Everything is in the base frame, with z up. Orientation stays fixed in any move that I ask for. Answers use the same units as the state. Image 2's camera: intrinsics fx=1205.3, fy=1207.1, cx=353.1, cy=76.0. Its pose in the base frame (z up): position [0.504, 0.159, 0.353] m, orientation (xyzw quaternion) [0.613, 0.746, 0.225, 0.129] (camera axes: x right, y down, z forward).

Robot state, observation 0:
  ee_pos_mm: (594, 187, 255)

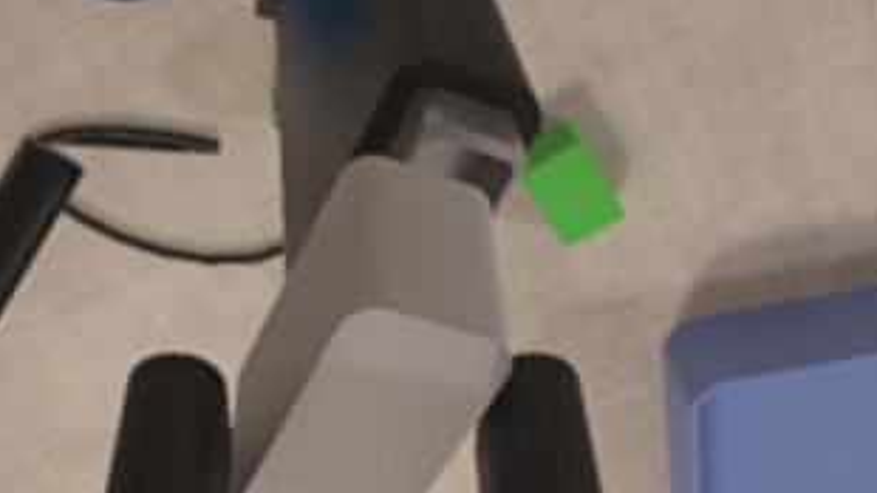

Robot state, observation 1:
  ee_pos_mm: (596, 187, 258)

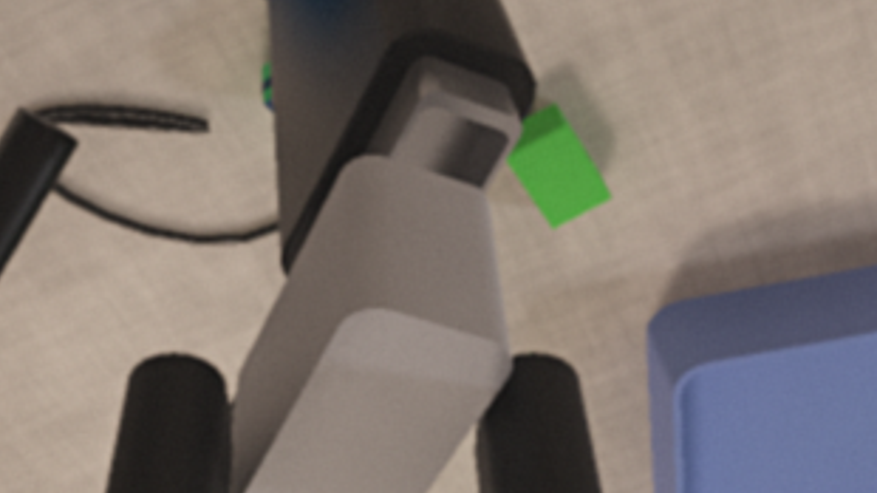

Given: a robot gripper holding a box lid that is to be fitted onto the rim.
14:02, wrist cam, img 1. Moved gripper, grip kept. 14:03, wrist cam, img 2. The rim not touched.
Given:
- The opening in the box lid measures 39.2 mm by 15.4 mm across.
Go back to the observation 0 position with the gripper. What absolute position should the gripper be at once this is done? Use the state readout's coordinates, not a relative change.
(594, 187, 255)
